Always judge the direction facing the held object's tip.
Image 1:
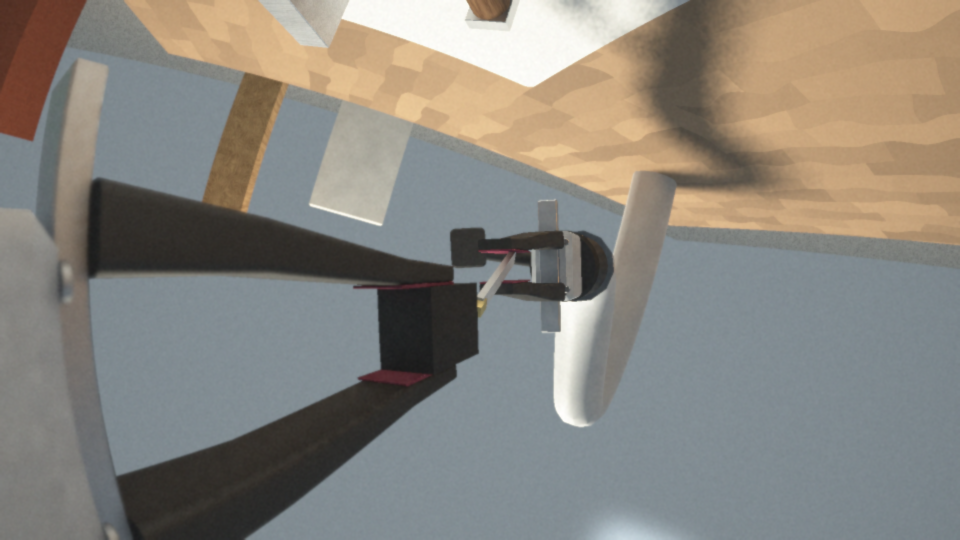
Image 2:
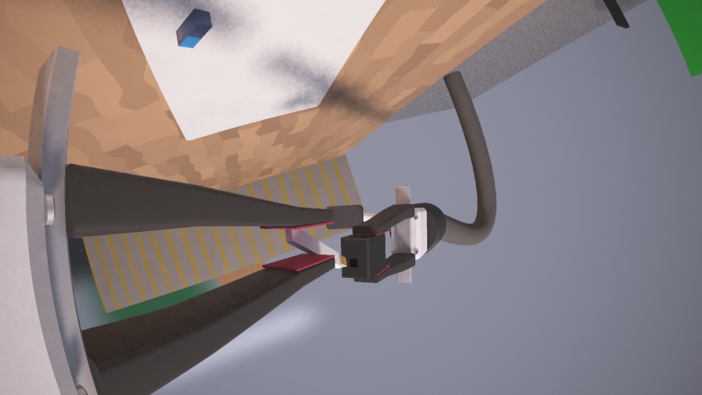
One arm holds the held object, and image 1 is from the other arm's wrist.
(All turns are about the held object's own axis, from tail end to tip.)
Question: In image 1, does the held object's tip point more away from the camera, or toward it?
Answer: toward
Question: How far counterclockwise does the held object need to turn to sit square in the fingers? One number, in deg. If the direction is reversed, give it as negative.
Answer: 16
